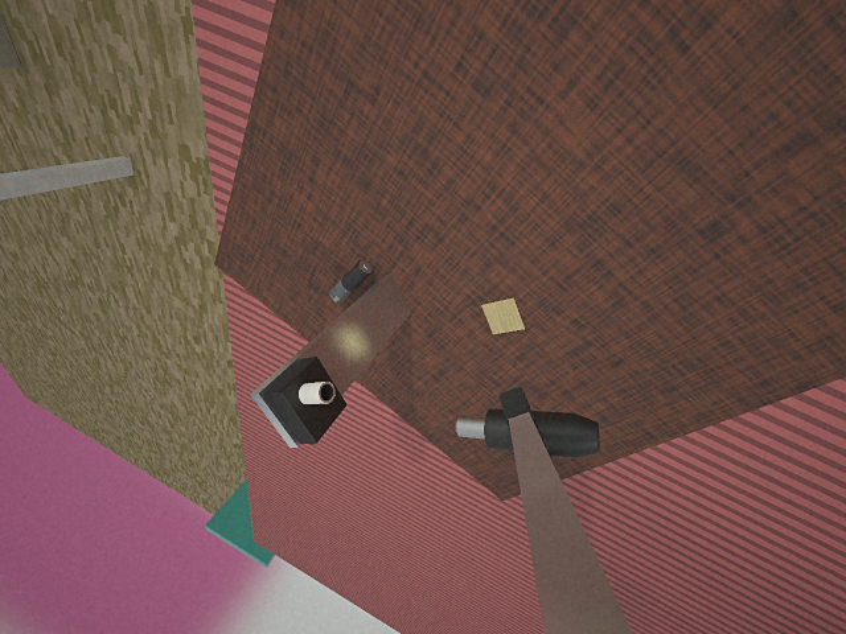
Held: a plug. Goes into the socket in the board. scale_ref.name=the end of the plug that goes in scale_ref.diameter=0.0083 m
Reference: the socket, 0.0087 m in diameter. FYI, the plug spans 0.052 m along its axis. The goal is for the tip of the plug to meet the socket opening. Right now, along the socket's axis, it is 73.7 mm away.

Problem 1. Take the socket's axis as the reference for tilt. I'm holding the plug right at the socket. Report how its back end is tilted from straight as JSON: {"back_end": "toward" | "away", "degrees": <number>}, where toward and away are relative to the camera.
{"back_end": "away", "degrees": 3}
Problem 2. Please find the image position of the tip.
(458, 425)
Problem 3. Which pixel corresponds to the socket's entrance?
(327, 392)
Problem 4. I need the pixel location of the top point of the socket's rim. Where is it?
(327, 383)
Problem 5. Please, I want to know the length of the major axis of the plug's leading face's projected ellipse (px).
15 px
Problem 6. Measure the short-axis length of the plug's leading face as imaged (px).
6 px
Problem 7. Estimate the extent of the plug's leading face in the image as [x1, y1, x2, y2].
[454, 418, 460, 433]
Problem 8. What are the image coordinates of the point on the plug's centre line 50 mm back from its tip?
(592, 436)
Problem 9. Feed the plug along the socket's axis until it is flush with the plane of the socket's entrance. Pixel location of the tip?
(330, 426)
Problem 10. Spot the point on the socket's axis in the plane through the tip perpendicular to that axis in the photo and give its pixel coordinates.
(452, 382)
